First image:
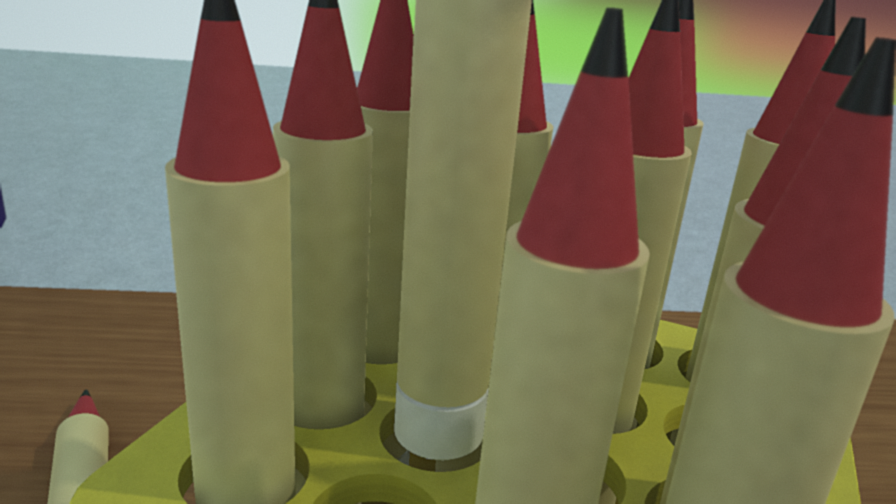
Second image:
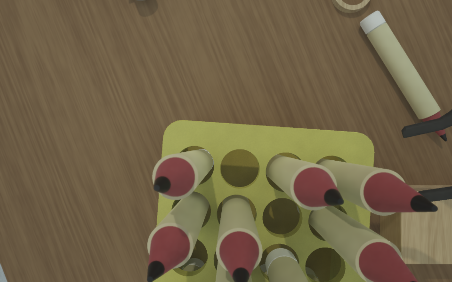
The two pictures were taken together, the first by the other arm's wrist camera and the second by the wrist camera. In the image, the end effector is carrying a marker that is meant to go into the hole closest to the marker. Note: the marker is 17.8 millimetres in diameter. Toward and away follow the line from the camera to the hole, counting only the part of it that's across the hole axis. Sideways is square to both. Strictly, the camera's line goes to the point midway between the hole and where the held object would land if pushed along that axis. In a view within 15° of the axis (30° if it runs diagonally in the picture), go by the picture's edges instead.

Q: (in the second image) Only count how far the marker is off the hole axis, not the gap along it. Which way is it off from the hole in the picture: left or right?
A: Right

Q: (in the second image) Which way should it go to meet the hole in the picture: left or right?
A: Left
